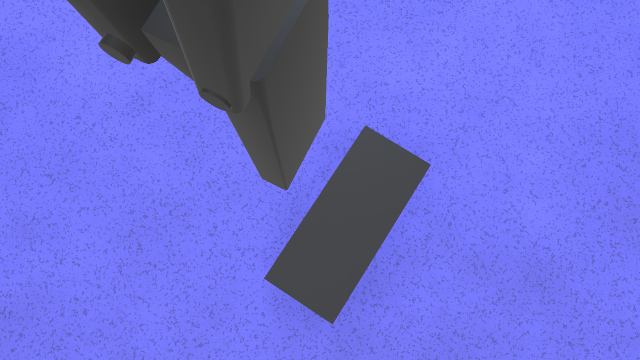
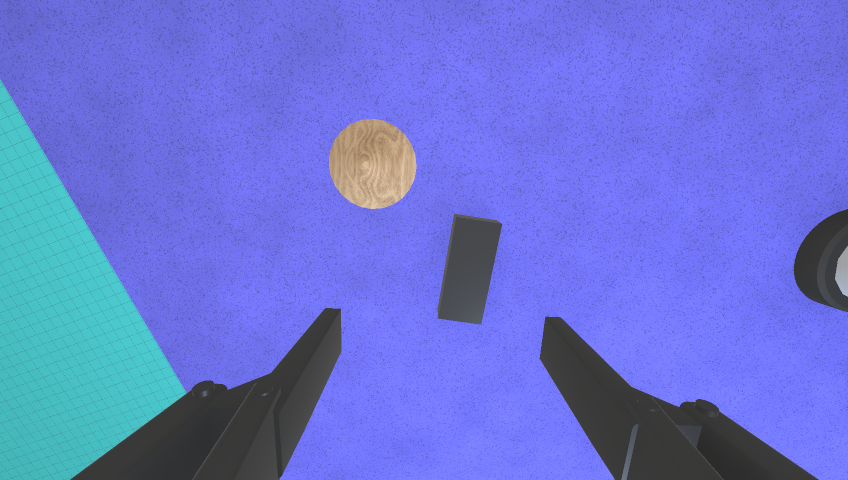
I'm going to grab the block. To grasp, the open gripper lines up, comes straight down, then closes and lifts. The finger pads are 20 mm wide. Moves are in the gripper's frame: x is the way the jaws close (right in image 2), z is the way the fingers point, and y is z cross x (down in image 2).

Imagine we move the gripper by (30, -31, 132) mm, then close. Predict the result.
It's held firmly, and lifts cleanly.
